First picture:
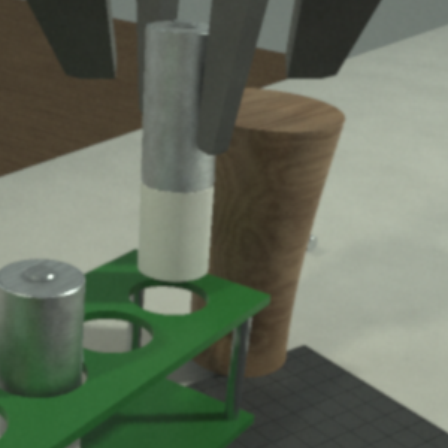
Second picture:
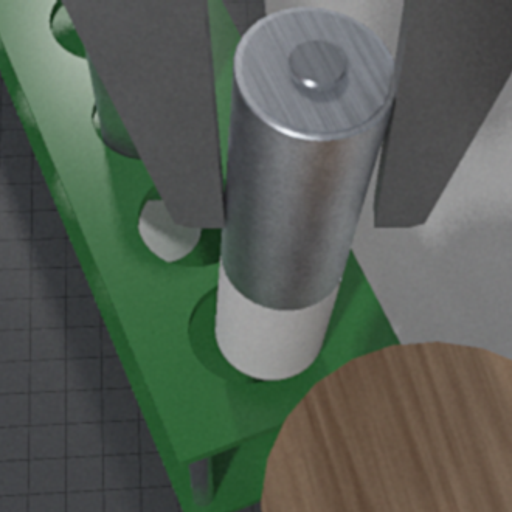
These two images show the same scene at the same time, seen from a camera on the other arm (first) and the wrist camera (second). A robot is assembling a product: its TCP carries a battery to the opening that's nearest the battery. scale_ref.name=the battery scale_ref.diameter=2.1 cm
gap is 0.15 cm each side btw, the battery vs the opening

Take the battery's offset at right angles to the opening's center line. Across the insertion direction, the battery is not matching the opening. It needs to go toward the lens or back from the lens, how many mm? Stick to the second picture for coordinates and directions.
Back from the lens, 3 mm.
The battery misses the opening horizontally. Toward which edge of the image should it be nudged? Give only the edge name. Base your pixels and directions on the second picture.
left
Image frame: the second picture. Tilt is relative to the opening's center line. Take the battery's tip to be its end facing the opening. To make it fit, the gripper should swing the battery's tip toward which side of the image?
Right
